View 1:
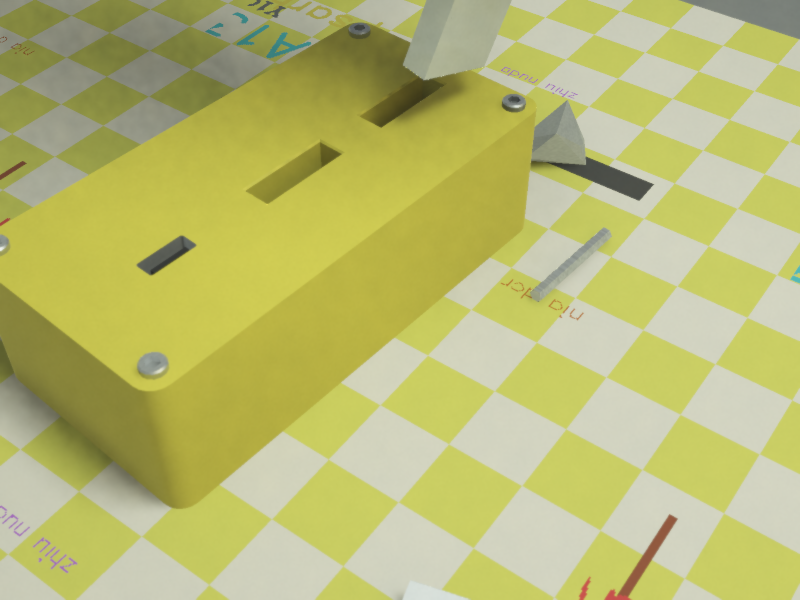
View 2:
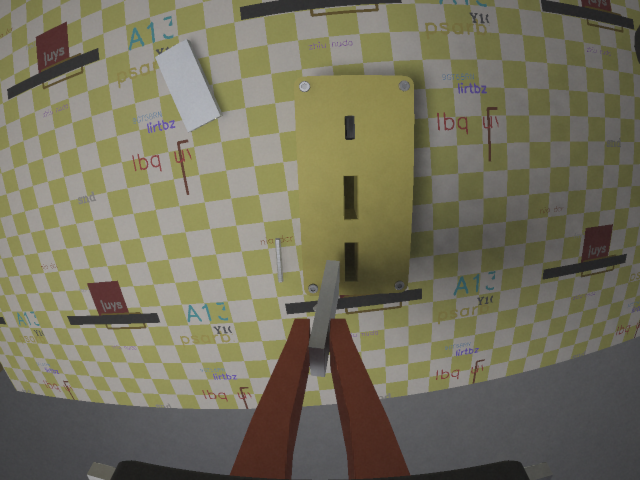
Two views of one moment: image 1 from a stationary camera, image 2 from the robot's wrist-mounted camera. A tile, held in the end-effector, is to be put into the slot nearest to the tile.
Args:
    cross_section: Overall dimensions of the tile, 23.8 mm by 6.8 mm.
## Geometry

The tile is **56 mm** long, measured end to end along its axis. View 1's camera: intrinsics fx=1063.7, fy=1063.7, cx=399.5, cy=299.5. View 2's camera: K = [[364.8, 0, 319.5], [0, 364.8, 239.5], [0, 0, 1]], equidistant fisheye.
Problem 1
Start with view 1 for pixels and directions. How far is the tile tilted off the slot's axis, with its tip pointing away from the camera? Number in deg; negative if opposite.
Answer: -8

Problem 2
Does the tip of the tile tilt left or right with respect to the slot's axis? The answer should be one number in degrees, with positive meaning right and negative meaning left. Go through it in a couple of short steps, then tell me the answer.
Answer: Tip at (444, 66)
10 mm back along its center line: (459, 28)
If it were straight, that would be at (445, 29)
The difference has a component of 13.8 px right
At about 4.34 px/mm, that's 13.8 / 4.34 = 3.2 mm
Its back end leans asin(3.2 / 10) = 19° that way, so its tip points left
Final answer: -19

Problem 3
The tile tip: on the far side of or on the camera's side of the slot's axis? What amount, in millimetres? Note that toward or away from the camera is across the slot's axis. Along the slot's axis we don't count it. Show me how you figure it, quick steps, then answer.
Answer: View 1: tip at (444, 66), slot at (402, 98)
View 2: tip at (333, 276), slot at (351, 262)
Let g be the gap along the axis, d the offset away from view 1's camera, and s the offset to the right in view 1
s ≈ 10.0 mm
In view 1 it looks 7.5 mm out along the axis: 0.83 g + 0.56 d - 0.01 s = 7.5
In view 2 it looks 5.7 mm out along the axis: 0.41 g + 0.79 d + 0.45 s = 5.7
Solving: g = 12.5 mm, d = -5.0 mm
Final answer: Camera's side, 5.0 mm

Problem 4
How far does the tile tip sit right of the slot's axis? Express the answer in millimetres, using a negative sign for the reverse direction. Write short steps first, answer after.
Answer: Tip at (444, 66), slot at (402, 98)
Gap along the axis ≈ 12.7 mm
Pushed straight in, it lands at (442, 111)
Its miss has a component of 40.5 px right
Scale that way ≈ 4.05 px/mm
Offset = 40.5 / 4.05 = 10.0 mm
Final answer: 10.0

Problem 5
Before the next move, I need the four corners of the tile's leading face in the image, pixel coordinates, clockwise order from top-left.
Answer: (402, 65), (463, 53), (483, 67), (423, 80)

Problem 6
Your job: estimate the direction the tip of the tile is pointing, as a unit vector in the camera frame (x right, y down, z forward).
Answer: [-0.32, 0.75, 0.58]

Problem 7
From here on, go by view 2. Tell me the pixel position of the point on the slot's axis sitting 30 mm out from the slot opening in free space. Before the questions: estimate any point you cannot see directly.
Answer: (355, 286)

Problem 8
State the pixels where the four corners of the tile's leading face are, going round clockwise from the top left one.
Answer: (326, 259), (339, 260), (339, 292), (327, 291)

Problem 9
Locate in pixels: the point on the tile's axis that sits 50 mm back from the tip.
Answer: (318, 352)

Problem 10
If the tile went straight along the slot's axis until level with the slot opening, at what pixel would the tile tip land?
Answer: (332, 267)

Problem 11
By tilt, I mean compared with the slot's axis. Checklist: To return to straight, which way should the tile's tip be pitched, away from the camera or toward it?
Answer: The tip should be pitched 17° away from the camera.

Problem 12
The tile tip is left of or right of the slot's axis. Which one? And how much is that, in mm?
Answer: Left, 11.1 mm
